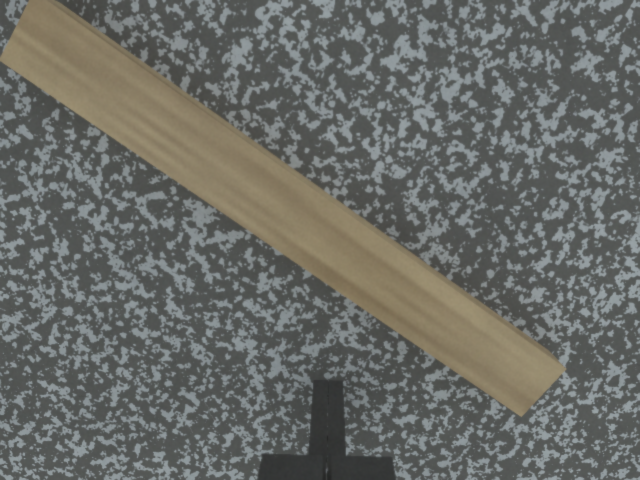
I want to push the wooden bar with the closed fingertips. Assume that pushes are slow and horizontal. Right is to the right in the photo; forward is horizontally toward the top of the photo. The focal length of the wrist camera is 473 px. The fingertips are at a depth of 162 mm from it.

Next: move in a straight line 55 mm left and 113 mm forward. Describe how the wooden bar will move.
It slides, and turns clockwise by about 15° (seen from above).
